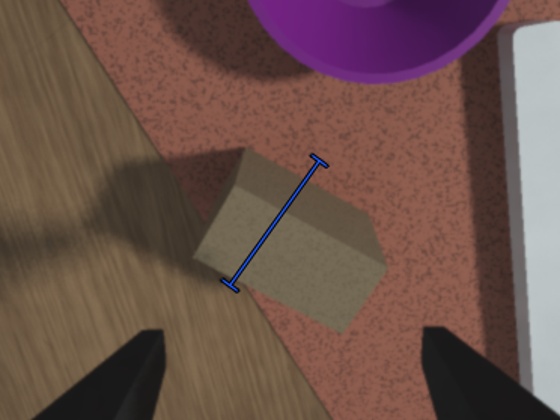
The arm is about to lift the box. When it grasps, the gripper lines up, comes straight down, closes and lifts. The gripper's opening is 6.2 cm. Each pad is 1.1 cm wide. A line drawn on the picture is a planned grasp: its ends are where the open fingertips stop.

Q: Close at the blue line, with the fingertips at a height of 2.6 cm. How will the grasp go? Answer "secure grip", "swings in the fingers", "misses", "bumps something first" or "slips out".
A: secure grip
